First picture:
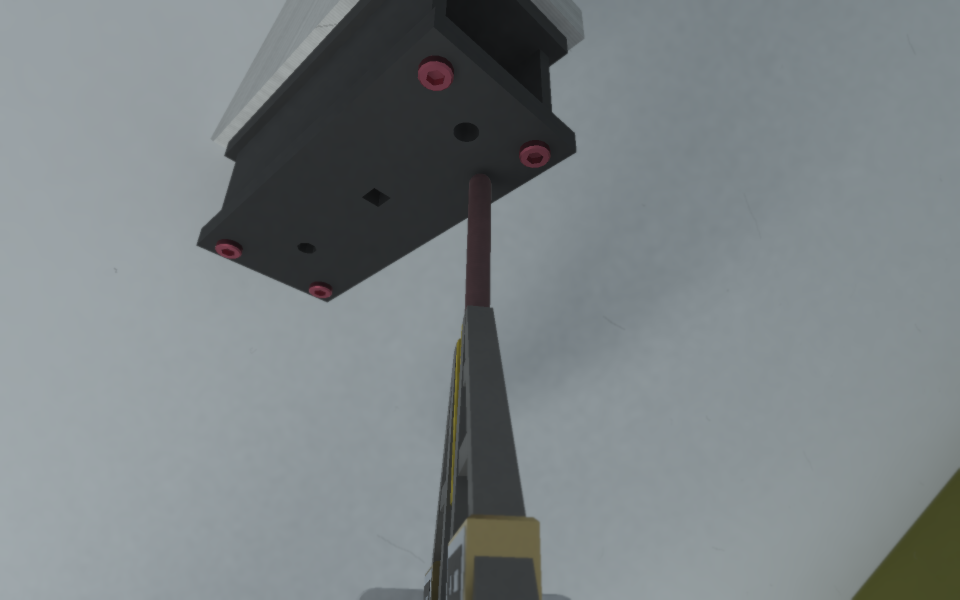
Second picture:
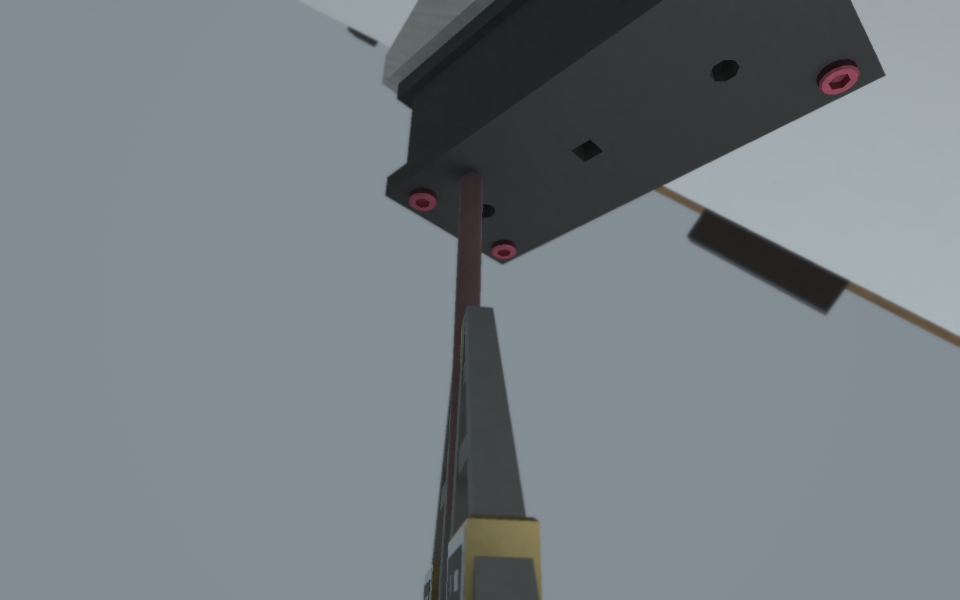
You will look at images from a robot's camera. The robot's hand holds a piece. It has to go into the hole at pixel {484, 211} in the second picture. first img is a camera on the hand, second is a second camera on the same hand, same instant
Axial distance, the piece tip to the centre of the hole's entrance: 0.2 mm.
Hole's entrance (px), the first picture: (466, 132)
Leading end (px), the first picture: (480, 176)
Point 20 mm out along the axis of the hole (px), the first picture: (462, 221)
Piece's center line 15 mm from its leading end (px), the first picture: (478, 239)
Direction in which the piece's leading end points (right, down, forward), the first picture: [0.02, -0.87, 0.50]
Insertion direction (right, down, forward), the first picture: [0.02, -0.86, 0.51]
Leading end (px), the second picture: (471, 175)
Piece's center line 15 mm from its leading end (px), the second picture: (469, 238)
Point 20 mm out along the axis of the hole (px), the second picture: (483, 293)
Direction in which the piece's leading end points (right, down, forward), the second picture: [0.02, -0.87, 0.50]
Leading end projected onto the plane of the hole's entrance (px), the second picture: (471, 174)
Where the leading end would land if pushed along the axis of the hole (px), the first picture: (480, 175)

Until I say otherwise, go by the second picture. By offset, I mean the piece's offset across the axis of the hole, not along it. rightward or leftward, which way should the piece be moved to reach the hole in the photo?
rightward

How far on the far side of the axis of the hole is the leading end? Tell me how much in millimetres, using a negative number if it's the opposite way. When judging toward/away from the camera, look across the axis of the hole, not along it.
-11.3
